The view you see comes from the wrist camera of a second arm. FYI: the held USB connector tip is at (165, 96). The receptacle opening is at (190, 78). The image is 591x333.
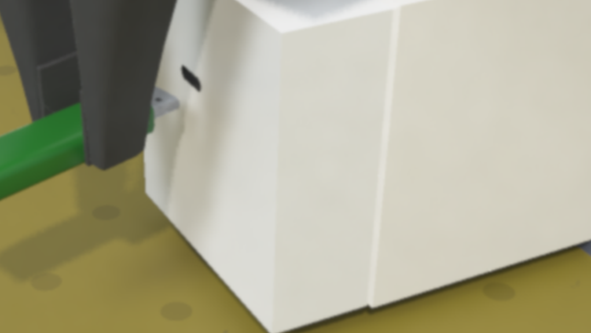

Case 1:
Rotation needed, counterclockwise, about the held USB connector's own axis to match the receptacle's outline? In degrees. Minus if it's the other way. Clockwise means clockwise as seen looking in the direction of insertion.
2

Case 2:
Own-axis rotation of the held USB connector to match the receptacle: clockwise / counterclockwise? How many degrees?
2° counterclockwise

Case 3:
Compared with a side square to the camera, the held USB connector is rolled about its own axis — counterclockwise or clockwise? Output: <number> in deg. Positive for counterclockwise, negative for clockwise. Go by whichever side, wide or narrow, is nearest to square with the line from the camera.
-34

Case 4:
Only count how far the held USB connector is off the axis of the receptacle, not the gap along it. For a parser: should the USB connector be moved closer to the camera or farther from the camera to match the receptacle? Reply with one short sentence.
It should be moved closer to the camera.

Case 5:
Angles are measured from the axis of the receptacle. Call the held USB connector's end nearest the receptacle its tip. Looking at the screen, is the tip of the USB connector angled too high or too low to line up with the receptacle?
Too high

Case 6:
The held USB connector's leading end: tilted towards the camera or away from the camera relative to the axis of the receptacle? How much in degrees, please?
14° away

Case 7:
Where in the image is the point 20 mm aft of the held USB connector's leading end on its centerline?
(79, 133)

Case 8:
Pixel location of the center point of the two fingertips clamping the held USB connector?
(88, 143)

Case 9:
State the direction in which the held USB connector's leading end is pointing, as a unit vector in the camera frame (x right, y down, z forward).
[0.75, -0.42, 0.50]

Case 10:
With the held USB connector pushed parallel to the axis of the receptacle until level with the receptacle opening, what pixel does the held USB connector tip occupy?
(191, 90)

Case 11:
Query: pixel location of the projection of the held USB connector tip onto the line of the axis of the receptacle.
(165, 84)

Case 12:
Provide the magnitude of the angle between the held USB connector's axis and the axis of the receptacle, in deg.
16
